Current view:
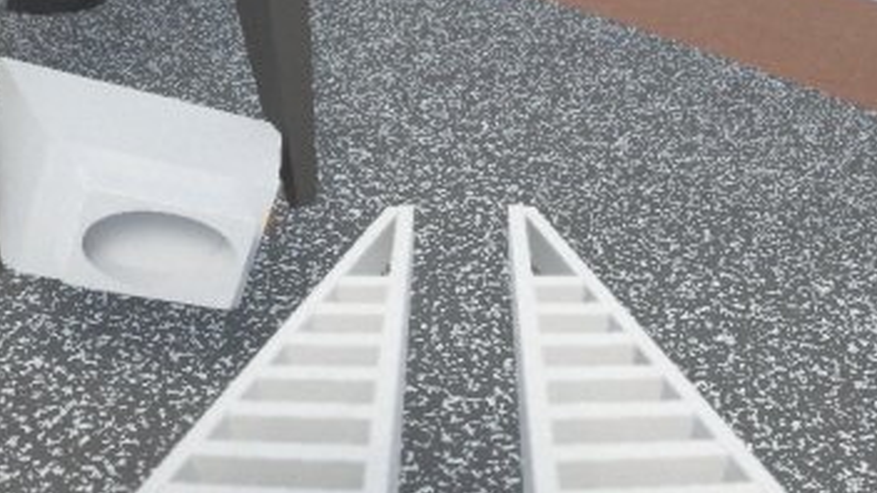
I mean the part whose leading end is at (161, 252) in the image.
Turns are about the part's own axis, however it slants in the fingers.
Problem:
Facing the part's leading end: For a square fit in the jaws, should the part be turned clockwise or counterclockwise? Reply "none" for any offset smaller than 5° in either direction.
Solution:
Counterclockwise

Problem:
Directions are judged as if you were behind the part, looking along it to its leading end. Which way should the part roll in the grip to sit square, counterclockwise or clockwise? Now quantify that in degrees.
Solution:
19° clockwise
